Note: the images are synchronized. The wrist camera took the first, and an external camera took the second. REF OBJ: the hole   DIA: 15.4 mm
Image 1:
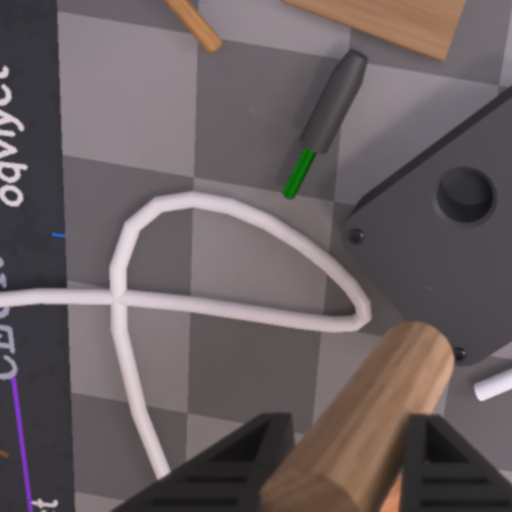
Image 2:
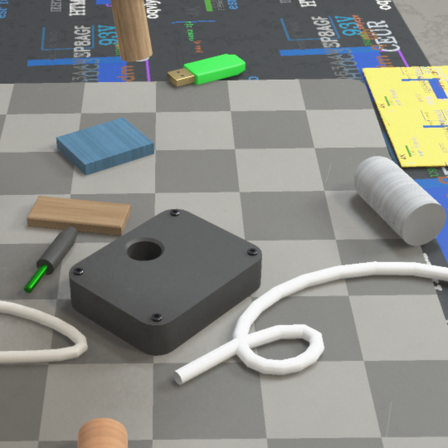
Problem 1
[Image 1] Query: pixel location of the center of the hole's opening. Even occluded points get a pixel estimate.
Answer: (464, 198)
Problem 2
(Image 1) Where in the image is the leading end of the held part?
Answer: (415, 358)
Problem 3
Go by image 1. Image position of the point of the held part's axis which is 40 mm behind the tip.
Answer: (322, 501)
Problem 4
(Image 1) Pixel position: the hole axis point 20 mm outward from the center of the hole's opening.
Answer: (457, 226)
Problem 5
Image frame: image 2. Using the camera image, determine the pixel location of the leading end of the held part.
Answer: (136, 55)
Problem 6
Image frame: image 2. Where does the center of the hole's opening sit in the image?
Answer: (144, 249)
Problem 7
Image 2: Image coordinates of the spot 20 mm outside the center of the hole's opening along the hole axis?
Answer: (143, 210)
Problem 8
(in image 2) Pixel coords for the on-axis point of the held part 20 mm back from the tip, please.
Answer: (128, 6)
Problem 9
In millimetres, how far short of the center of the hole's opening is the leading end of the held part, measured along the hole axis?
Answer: 89.8 mm
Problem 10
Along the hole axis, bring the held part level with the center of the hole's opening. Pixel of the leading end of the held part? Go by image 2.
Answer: (142, 241)
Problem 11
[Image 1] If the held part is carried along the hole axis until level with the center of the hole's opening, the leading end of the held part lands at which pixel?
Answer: (464, 178)
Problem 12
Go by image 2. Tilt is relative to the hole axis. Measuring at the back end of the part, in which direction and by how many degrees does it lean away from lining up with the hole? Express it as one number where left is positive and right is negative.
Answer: +8°
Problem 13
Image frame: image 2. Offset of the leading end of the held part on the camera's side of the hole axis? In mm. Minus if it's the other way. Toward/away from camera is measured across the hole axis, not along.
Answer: -5.6
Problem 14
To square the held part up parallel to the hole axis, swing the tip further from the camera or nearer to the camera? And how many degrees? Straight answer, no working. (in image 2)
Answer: further, 7°
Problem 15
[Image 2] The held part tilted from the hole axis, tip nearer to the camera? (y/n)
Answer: yes
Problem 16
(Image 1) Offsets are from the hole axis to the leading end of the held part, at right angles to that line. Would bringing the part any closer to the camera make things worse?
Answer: Yes
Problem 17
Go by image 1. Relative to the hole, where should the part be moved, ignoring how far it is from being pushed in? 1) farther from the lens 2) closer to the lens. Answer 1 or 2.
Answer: 1
